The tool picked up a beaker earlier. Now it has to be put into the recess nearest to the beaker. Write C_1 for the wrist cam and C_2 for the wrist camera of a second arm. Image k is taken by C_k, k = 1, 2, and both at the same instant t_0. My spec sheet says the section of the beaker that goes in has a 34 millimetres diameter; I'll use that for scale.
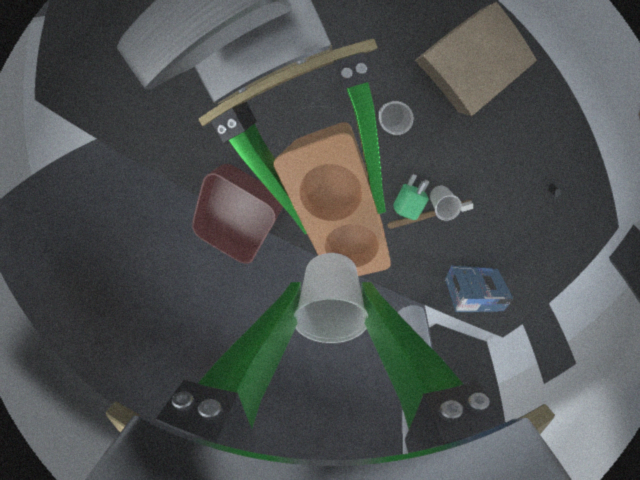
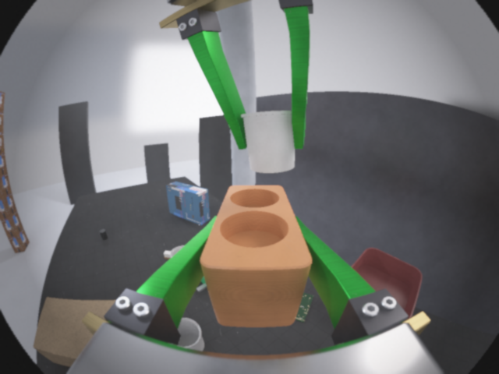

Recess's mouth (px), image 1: (351, 247)
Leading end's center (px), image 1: (331, 273)
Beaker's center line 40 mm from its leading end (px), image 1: (331, 322)
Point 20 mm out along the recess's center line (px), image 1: (352, 265)
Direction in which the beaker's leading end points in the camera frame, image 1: [0.01, -0.52, 0.86]
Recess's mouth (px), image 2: (254, 197)
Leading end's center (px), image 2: (272, 166)
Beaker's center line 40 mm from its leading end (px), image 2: (268, 114)
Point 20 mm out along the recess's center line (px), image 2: (254, 173)
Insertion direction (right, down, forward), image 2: [0.00, 0.95, 0.31]
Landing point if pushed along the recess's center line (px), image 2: (271, 198)
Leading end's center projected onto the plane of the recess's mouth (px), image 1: (333, 249)
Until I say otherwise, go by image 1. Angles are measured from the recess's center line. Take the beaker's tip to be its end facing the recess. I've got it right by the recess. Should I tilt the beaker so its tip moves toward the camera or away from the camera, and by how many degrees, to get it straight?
Tip toward the camera, 3°
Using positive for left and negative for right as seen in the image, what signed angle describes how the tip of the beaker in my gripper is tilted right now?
4°
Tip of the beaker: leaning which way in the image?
Left
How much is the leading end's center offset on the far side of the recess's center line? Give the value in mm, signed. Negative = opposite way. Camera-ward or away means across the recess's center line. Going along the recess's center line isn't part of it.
2.1
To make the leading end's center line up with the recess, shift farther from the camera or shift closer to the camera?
Closer
